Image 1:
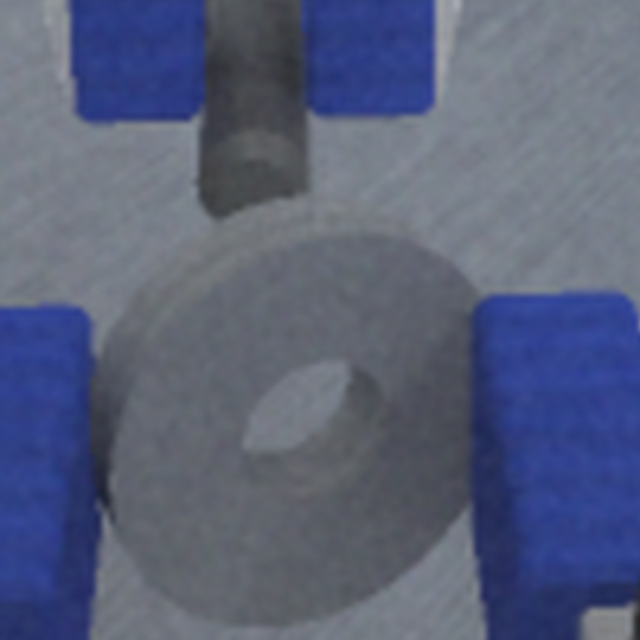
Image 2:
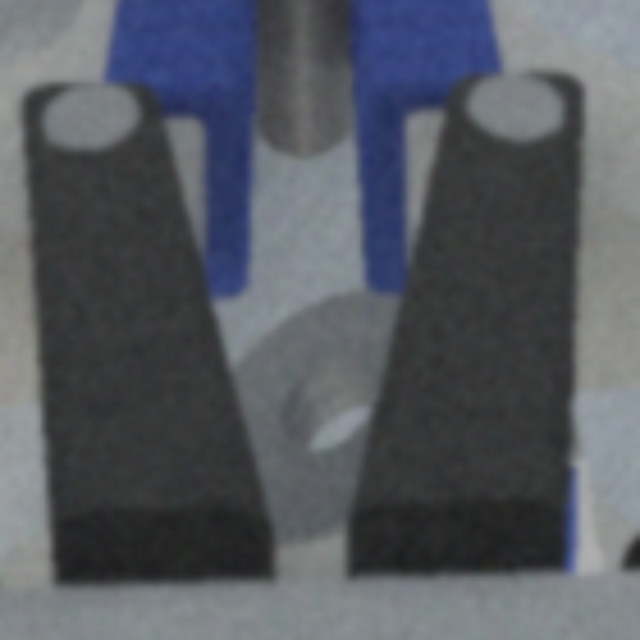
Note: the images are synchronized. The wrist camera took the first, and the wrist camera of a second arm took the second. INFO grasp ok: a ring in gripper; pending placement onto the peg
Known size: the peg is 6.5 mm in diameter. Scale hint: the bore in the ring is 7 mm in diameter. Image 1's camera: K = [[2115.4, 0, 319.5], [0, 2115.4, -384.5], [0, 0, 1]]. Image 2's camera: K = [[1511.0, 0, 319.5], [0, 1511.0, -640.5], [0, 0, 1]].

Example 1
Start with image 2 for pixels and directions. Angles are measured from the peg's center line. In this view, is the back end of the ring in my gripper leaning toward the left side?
No
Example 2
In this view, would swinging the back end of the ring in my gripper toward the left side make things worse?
No
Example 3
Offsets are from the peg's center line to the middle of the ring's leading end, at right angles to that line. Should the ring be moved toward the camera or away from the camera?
away from the camera
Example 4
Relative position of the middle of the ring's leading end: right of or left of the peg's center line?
Right
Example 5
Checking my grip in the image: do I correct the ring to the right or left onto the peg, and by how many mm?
Left, 1.3 mm
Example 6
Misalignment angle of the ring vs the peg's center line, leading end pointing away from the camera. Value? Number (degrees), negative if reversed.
0.8
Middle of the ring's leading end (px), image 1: (280, 383)
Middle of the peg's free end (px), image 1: (254, 193)
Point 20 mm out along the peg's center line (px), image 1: (252, 411)
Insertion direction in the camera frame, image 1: [-0.03, -0.24, 0.97]
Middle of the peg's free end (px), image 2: (304, 137)
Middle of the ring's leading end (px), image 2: (328, 402)
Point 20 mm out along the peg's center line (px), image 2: (308, 399)
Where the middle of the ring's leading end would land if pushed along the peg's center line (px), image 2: (324, 147)
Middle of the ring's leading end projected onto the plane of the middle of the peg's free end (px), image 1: (277, 177)
